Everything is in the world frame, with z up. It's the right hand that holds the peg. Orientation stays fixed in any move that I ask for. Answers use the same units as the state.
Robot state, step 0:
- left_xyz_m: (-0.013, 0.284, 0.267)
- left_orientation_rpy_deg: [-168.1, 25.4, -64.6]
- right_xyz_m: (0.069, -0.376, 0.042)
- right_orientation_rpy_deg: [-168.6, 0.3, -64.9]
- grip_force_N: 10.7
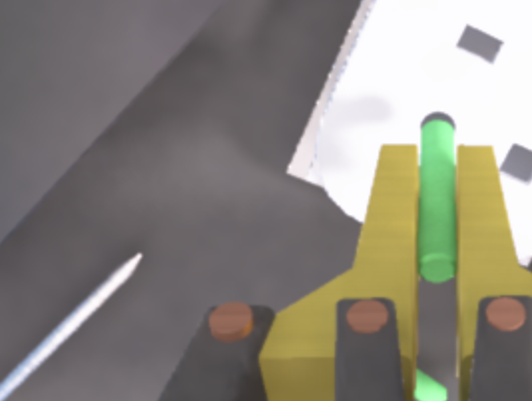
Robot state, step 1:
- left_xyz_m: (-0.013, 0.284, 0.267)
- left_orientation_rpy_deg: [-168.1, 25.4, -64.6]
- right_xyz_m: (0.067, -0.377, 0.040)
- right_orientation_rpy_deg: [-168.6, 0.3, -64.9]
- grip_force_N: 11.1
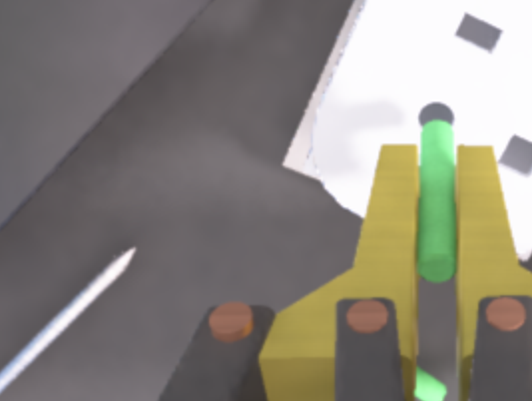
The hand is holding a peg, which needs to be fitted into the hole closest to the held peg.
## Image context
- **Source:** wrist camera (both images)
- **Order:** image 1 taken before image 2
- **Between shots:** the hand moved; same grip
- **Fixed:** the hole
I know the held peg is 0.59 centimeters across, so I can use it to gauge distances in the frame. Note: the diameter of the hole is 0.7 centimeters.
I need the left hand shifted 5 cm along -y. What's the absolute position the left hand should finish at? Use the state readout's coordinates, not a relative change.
(-0.013, 0.234, 0.267)

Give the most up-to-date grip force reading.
11.1 N
